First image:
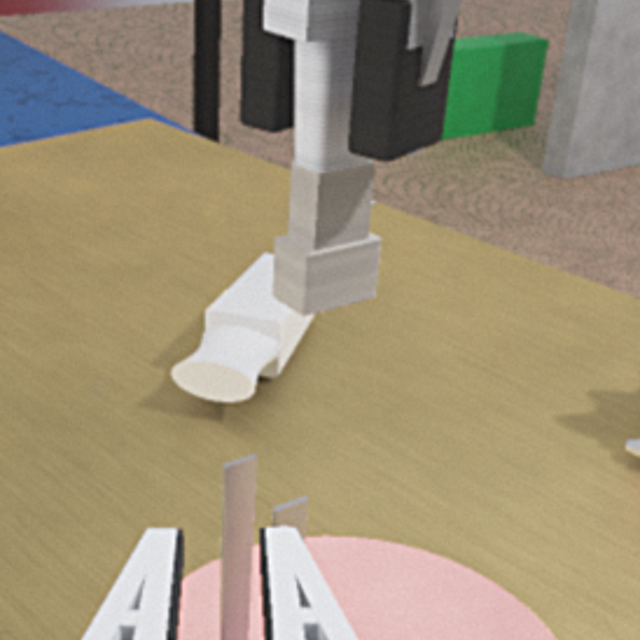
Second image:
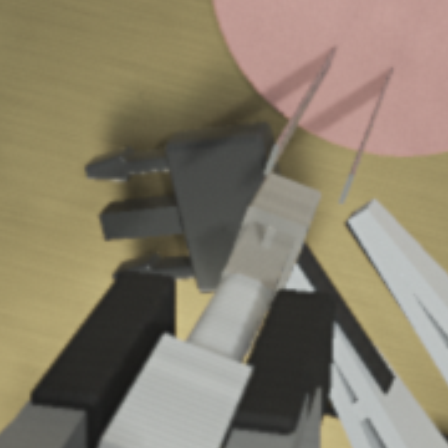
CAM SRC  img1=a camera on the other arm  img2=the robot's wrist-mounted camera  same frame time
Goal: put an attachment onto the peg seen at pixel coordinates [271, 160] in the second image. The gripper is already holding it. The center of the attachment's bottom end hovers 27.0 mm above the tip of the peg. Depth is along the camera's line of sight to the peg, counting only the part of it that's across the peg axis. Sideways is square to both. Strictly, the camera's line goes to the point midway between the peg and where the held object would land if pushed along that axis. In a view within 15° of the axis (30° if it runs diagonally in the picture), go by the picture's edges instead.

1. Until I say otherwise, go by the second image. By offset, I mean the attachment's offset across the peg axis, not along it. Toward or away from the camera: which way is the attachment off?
Toward the camera

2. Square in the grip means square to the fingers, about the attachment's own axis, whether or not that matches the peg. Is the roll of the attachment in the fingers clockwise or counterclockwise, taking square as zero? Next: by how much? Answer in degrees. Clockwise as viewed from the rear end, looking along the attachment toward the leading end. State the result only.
17° clockwise

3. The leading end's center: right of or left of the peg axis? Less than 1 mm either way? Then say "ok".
right
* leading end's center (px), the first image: [323, 298]
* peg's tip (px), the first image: [239, 460]
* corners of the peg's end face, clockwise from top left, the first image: [222, 464], [254, 454], [257, 456], [225, 467]
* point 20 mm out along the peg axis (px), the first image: [243, 340]
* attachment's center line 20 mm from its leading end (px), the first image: [334, 150]
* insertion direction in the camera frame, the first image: [-0.03, 0.83, 0.55]
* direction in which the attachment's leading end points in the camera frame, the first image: [-0.02, 0.83, 0.55]
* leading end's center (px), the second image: [281, 221]
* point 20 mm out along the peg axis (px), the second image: [232, 227]
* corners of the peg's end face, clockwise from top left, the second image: [274, 144], [279, 146], [268, 176], [263, 174]
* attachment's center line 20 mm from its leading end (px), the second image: [231, 322]
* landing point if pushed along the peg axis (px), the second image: [325, 130]
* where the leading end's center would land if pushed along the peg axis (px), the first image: [311, 465]
